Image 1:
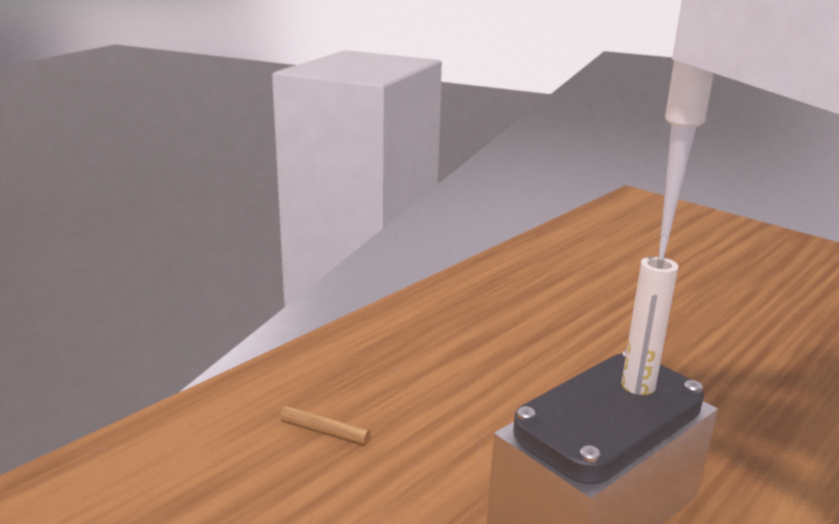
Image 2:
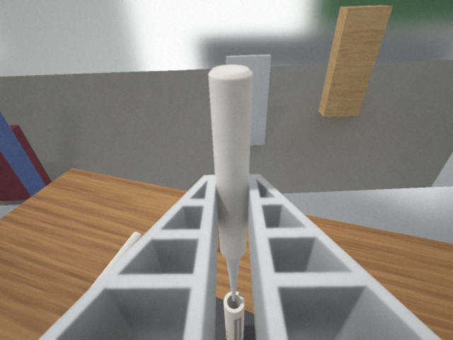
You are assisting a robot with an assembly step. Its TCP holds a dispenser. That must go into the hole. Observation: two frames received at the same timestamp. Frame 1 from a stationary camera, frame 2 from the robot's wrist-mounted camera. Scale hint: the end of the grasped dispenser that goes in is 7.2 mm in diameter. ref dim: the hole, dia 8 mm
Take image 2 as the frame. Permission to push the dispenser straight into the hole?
Yes. It's lined up and straight, so slide it straight in.
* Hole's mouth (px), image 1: [659, 264]
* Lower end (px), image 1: [660, 258]
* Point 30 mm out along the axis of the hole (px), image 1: [674, 176]
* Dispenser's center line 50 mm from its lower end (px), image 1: [686, 107]
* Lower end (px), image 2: [233, 300]
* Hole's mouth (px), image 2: [234, 301]
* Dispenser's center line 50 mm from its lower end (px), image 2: [233, 242]
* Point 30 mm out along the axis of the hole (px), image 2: [233, 271]
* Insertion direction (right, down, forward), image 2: [0.03, 0.81, 0.59]
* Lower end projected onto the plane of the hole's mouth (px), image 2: [233, 301]
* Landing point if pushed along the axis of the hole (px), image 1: [660, 264]
